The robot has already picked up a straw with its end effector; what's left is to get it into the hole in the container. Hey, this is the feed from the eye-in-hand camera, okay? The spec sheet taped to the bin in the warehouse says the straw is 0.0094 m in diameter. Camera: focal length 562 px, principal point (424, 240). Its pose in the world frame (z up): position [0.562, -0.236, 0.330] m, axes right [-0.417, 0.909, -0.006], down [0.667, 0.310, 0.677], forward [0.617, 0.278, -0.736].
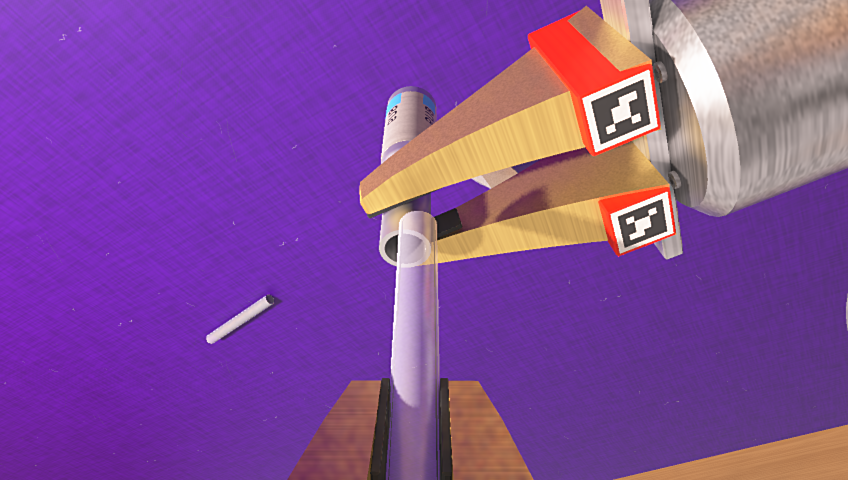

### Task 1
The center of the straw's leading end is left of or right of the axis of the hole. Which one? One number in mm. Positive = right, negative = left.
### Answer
+3
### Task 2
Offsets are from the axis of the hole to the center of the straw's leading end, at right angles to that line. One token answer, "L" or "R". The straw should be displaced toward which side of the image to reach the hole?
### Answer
L
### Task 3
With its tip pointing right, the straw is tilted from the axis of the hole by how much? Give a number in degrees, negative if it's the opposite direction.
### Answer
0
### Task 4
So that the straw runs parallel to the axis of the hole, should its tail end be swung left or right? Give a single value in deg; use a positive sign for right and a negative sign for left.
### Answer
0
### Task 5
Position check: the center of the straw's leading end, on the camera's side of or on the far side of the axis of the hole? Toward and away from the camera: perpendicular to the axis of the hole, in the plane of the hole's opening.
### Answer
camera's side
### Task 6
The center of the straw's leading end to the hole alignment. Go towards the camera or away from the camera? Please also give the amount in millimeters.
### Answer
away, 12 mm
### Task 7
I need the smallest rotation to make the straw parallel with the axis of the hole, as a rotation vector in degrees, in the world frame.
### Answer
[0, 0, 0]
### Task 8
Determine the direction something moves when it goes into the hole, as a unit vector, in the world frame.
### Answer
[0.01, 0.00, -1.00]
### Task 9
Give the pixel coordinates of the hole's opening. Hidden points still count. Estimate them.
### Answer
(405, 249)
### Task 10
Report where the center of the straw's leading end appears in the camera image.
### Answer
(418, 225)
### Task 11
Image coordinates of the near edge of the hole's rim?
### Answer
(405, 233)
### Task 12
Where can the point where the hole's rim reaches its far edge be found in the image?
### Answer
(404, 263)
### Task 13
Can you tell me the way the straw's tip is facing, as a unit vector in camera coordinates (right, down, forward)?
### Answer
[0.01, -0.67, 0.74]
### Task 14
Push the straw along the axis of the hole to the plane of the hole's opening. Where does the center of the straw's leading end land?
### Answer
(418, 214)
